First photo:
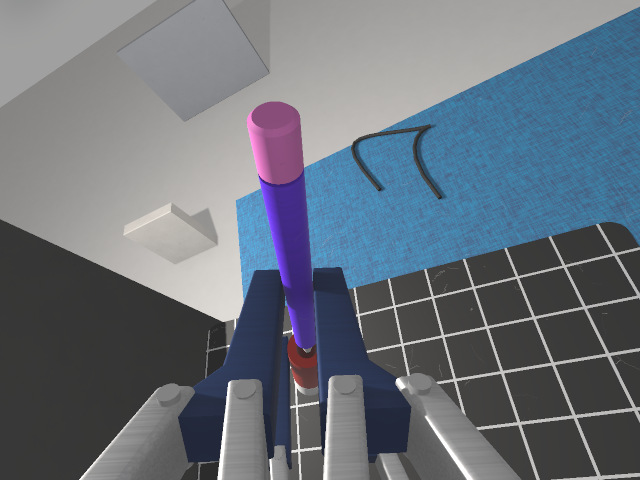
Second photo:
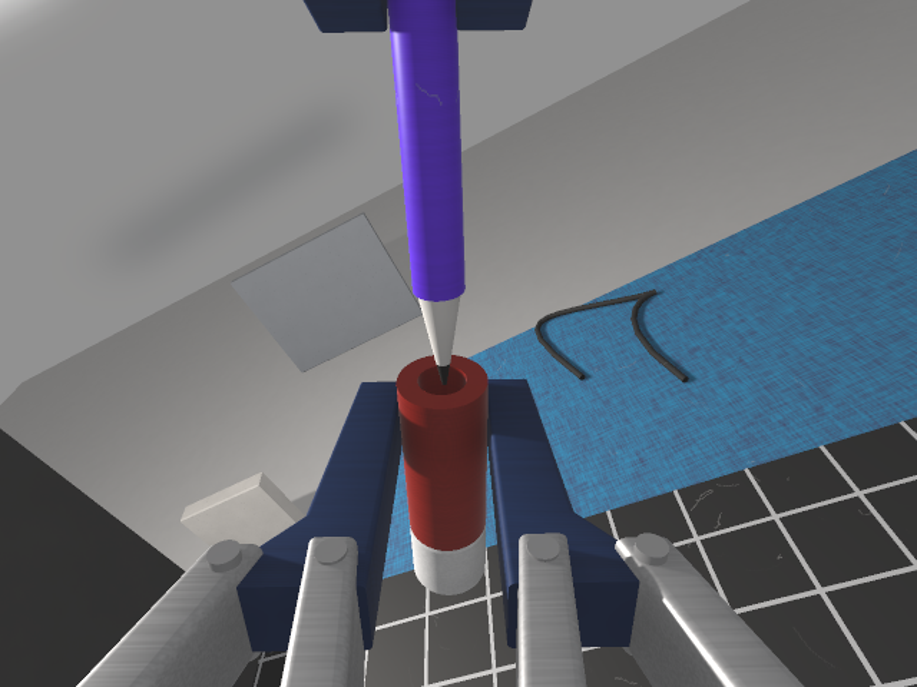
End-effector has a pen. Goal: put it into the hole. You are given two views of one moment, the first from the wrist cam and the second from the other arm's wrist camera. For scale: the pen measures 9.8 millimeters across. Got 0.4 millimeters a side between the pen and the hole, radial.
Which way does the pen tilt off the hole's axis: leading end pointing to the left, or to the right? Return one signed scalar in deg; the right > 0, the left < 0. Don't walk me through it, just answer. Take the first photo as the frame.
1

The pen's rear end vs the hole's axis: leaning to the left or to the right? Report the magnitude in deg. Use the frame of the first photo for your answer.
left, 1°

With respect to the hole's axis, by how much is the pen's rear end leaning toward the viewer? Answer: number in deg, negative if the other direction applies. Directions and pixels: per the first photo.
0

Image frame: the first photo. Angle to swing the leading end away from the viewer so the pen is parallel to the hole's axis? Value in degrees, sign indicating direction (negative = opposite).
0

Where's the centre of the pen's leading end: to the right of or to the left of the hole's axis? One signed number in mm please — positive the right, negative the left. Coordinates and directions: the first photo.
0.4

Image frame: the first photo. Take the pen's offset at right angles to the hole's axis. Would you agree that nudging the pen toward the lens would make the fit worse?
Yes

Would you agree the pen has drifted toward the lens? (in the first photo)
Yes
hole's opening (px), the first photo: (306, 347)
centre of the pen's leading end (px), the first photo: (308, 353)
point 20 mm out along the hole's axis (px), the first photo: (305, 333)
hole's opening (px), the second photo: (442, 379)
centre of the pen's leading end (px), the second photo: (444, 383)
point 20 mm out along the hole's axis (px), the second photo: (438, 297)
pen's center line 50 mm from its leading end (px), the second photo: (429, 132)
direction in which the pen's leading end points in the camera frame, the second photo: [0.04, 0.85, 0.53]
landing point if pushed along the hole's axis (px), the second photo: (444, 388)
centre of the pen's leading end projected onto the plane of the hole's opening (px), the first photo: (308, 353)
